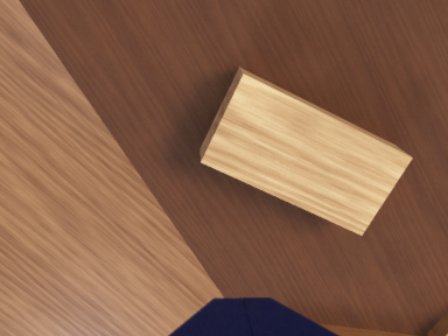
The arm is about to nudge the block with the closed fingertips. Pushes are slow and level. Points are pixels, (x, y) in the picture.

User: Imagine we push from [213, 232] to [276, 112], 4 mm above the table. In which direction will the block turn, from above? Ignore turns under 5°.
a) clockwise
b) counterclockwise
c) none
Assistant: a
